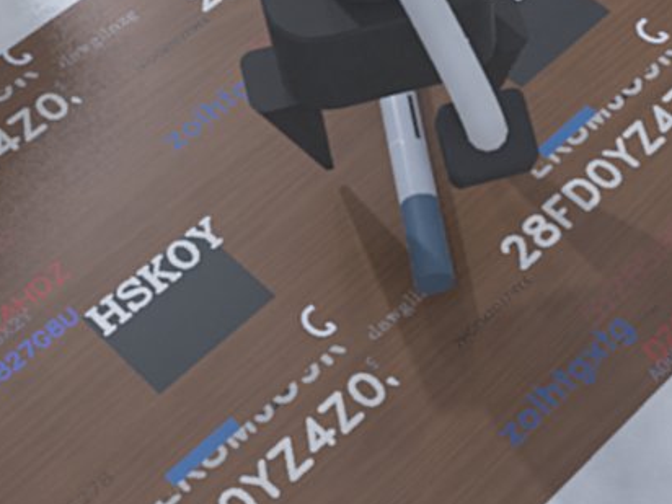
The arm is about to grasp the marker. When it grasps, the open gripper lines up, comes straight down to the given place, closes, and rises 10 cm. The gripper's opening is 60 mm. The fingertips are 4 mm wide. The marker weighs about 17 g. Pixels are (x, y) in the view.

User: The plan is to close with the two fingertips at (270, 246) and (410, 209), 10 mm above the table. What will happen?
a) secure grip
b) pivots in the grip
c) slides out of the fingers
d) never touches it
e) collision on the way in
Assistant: e
